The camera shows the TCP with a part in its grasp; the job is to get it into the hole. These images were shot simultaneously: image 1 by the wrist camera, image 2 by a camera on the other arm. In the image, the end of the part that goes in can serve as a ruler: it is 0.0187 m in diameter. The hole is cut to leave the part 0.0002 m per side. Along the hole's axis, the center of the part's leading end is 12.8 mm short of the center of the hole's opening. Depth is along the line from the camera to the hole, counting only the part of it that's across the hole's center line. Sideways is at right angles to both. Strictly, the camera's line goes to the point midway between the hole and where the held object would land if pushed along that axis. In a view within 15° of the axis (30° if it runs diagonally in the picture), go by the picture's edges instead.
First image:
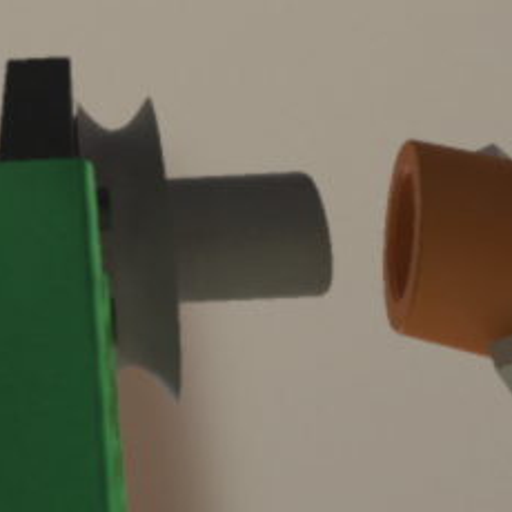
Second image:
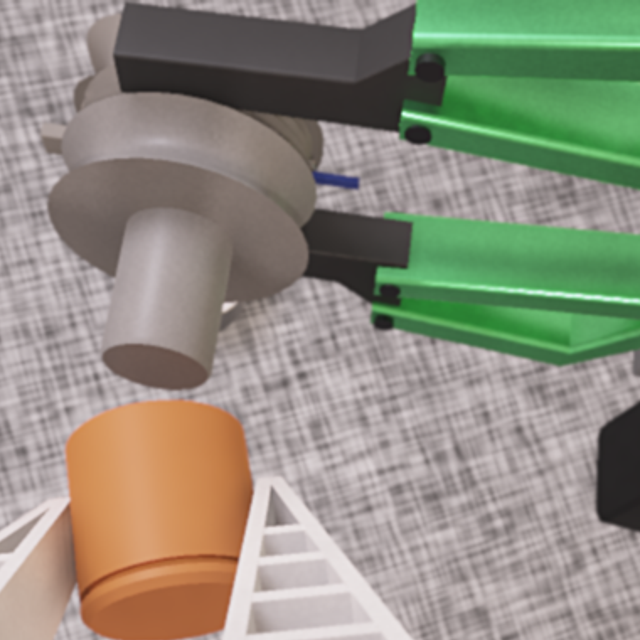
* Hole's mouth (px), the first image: (400, 232)
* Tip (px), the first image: (314, 232)
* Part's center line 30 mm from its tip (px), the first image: (131, 241)
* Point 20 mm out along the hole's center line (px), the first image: (271, 202)
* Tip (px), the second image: (155, 368)
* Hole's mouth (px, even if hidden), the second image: (156, 443)
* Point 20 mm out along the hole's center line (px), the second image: (143, 341)
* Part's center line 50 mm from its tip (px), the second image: (202, 122)
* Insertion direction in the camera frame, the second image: [0.20, 0.90, -0.38]
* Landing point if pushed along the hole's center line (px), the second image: (164, 434)
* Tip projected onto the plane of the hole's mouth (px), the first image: (398, 251)

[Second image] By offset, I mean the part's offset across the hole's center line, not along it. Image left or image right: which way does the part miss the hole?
Image right

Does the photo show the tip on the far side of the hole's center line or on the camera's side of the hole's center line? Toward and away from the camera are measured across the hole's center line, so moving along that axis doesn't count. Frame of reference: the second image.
Camera's side

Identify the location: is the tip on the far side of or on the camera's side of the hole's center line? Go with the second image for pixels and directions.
Camera's side

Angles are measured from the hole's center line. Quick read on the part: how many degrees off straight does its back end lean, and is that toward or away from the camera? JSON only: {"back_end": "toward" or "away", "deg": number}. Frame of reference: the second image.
{"back_end": "toward", "deg": 7}

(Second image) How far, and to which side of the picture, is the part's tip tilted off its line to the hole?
16° to the left
